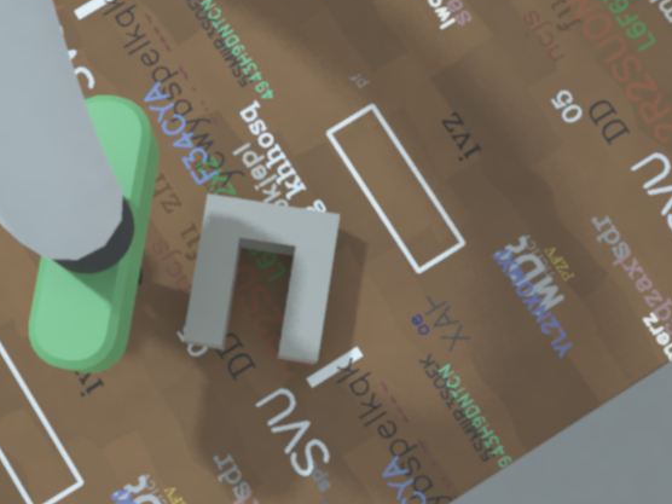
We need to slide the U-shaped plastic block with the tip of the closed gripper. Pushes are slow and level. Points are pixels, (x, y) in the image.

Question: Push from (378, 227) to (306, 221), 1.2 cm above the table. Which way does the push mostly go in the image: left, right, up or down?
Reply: left

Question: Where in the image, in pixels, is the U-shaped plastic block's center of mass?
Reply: (263, 272)

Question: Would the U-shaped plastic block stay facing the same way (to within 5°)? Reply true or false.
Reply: false
